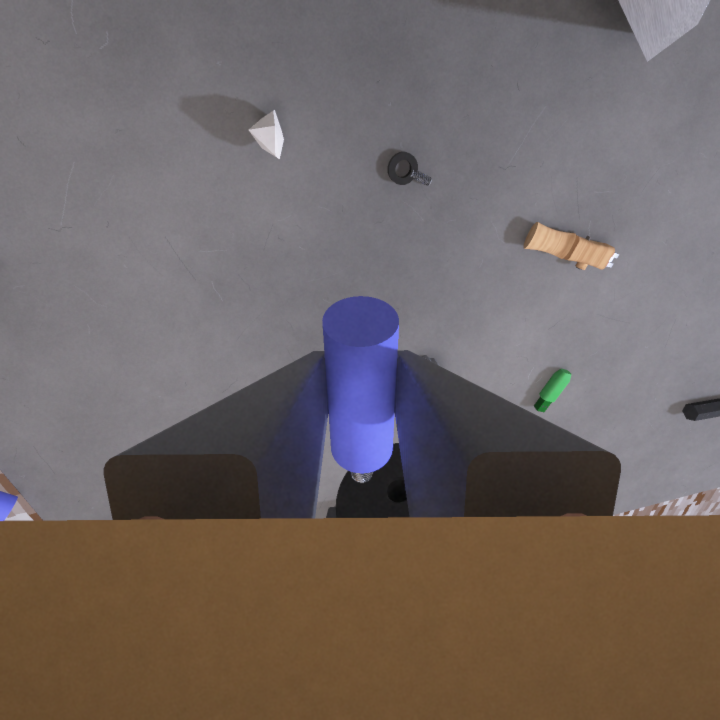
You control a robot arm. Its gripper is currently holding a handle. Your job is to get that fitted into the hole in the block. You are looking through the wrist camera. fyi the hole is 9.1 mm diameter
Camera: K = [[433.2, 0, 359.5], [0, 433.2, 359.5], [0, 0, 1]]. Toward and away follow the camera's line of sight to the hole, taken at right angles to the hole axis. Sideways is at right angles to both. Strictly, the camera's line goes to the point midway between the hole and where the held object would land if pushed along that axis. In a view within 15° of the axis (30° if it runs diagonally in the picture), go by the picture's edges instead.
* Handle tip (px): [362, 473]
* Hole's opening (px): [398, 490]
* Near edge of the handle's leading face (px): [365, 482]
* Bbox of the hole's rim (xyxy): [386, 478, 410, 501]
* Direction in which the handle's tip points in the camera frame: [0.01, 0.69, 0.72]
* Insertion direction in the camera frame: [0.24, 0.66, 0.71]
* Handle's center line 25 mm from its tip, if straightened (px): [342, 434]
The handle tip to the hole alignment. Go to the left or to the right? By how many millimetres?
10 mm right
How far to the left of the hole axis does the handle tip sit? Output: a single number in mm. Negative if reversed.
10
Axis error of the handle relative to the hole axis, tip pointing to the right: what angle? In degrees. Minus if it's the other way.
-13
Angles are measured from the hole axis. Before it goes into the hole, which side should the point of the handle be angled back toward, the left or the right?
It should be angled back toward the right.
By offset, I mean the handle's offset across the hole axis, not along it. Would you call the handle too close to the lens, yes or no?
No
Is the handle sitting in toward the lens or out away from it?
out
